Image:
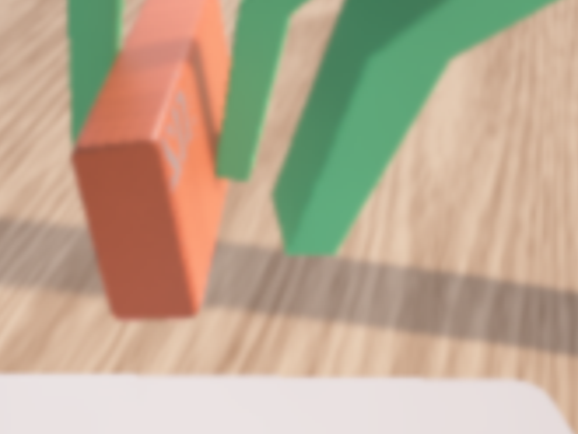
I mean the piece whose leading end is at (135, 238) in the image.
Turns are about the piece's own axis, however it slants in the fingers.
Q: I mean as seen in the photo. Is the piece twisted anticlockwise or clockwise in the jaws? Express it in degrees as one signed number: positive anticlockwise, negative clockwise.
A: 16

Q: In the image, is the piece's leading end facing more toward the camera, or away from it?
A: Toward

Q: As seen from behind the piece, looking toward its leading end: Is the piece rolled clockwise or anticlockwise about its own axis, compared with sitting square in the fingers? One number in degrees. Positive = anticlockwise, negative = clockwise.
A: -16

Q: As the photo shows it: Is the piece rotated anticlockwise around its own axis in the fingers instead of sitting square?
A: Yes
